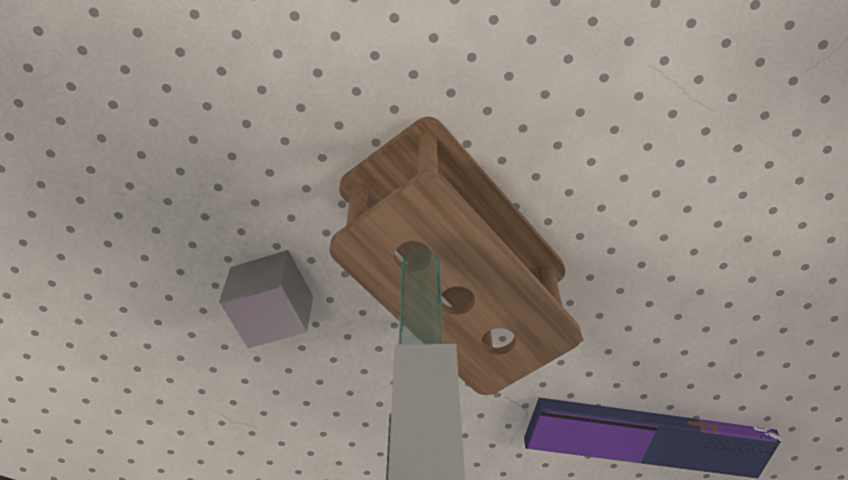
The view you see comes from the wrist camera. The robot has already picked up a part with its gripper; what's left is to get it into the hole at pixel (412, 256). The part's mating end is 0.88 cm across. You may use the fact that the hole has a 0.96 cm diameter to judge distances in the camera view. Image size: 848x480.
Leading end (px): x=421, y=263
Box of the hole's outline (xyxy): [394, 241, 431, 271]
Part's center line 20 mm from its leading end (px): x=421, y=309
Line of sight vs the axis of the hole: 35°
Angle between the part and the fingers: 0°
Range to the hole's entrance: 21.1 cm
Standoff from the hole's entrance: 18.0 mm
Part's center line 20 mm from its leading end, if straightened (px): x=421, y=318
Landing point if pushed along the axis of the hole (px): x=420, y=221
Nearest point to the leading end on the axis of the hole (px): x=412, y=299

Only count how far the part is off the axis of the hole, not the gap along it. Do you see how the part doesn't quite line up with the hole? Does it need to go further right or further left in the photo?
It needs to go further left.

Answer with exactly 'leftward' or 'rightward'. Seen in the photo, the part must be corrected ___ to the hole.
leftward

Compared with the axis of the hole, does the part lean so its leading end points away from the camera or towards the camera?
Away

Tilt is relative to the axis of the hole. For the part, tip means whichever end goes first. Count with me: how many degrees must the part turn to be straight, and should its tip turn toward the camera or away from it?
6 degrees, toward the camera.

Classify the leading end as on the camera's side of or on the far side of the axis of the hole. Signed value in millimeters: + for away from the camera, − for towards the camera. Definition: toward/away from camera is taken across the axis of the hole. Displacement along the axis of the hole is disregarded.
-10.7
